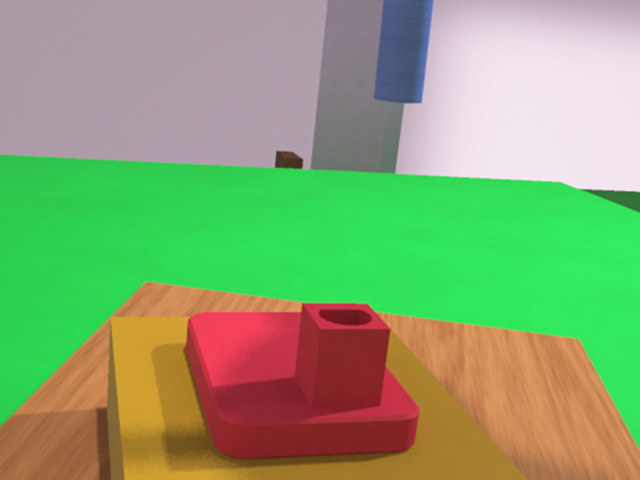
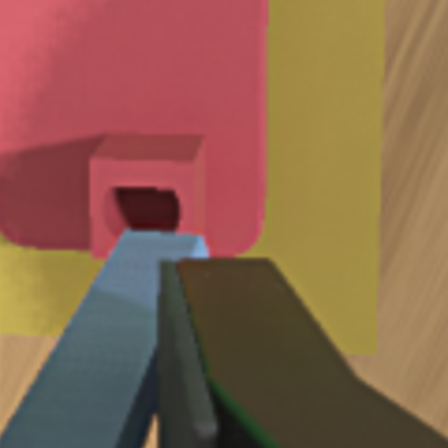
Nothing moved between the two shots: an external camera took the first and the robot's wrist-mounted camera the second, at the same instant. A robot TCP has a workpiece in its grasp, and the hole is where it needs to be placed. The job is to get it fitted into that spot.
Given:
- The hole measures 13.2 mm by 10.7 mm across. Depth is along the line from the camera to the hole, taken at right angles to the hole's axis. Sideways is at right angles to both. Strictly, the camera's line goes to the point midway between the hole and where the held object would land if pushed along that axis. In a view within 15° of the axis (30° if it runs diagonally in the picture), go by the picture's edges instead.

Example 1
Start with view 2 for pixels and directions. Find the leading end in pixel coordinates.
[162, 257]
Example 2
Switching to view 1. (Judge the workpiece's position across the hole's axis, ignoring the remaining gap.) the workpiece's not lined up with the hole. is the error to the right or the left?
to the right
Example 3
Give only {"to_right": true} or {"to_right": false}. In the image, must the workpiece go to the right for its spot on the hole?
{"to_right": false}
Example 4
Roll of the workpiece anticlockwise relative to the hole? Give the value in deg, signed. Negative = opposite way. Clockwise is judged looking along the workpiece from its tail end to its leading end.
-1
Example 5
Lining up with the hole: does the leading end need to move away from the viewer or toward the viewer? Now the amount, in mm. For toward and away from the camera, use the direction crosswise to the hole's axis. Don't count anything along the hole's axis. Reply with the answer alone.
toward, 12 mm
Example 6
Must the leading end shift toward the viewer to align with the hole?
yes
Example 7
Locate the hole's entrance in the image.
[345, 315]
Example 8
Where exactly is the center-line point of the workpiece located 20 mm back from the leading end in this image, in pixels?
[406, 14]
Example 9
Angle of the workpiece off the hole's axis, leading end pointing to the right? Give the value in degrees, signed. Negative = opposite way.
+1
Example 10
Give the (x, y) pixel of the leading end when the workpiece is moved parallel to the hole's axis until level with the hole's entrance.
[371, 302]
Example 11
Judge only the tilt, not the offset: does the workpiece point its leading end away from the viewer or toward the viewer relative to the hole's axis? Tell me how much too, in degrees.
0°
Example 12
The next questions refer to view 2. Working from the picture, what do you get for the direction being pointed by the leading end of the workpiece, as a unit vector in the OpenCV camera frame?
[0.21, -0.16, 0.96]
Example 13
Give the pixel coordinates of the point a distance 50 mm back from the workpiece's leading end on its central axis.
[82, 426]
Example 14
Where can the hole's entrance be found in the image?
[141, 211]
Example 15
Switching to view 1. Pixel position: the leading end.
[397, 100]
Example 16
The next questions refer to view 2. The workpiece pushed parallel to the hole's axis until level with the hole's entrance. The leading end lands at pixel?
[201, 160]
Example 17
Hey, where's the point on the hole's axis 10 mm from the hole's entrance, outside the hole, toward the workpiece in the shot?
[132, 228]
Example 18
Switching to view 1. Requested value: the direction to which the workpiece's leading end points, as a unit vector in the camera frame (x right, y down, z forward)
[-0.08, 0.96, 0.26]
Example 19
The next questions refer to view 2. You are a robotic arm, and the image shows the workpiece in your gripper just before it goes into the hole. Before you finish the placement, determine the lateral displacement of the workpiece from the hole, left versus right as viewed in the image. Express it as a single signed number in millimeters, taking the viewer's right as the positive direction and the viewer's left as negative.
+5 mm
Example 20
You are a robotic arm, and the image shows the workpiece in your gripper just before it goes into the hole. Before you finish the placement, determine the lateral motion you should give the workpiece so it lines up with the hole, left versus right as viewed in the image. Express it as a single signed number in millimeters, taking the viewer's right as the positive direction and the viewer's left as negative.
-5 mm
